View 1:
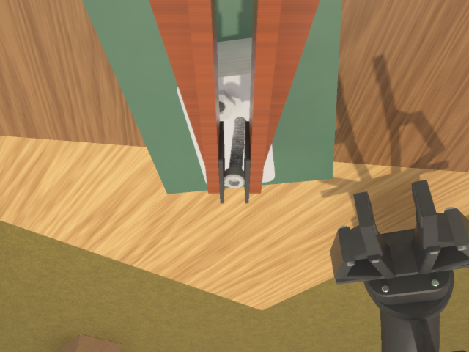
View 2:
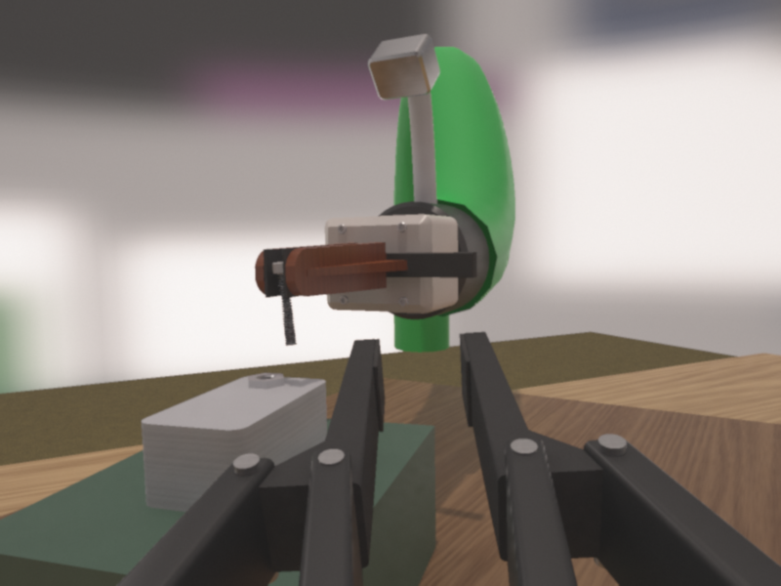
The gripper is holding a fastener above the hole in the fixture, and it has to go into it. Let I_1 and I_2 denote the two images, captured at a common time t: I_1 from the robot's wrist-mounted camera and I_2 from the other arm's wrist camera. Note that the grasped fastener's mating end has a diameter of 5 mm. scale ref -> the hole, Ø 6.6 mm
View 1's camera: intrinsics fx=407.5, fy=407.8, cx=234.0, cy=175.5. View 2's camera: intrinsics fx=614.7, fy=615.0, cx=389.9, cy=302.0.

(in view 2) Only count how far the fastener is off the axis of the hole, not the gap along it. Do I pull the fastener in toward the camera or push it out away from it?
Push it out away from the camera, 2.6 mm.

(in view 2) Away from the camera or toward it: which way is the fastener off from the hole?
toward

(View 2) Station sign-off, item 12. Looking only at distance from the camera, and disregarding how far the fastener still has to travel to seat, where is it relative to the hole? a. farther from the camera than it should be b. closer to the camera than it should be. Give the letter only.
b

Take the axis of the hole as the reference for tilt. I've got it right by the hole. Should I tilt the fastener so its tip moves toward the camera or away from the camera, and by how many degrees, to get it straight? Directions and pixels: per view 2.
Tip away from the camera, 2°

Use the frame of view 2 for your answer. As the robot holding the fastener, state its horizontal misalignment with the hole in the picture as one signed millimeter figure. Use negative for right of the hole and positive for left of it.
-10.4 mm

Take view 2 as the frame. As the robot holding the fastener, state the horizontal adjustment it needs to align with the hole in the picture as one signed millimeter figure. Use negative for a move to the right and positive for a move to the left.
+10.4 mm

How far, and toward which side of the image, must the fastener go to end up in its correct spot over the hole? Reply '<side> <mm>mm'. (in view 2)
left 10.4mm

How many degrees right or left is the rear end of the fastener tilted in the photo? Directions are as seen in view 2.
4° left.

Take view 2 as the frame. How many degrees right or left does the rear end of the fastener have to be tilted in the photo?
4° right.
